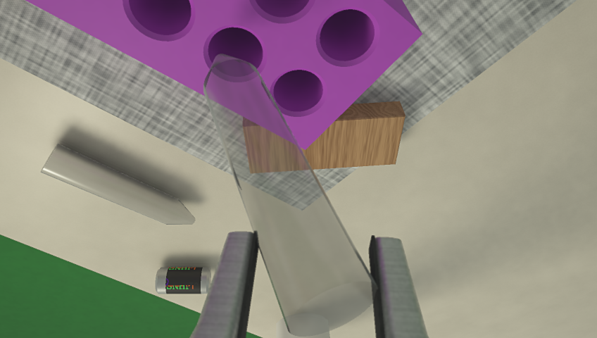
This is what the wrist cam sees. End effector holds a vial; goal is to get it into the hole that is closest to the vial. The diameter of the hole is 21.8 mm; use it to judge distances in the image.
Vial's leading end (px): (221, 60)
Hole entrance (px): (235, 55)
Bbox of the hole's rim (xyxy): [207, 29, 263, 79]
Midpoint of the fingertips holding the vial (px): (313, 240)
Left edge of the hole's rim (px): (207, 50)
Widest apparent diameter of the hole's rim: 56 px
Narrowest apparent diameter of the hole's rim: 49 px
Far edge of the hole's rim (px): (232, 78)
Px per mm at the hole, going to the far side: 2.3
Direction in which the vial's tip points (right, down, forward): [-0.35, -0.67, 0.65]
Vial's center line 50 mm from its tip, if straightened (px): (208, 153)
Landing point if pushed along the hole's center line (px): (223, 43)
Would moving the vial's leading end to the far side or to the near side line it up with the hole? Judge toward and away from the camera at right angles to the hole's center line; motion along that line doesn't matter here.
Far side
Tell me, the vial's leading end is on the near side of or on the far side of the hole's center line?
Near side
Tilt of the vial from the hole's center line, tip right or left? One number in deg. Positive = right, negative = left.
-16
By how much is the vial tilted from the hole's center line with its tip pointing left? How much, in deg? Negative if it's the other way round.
+16
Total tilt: 17 degrees
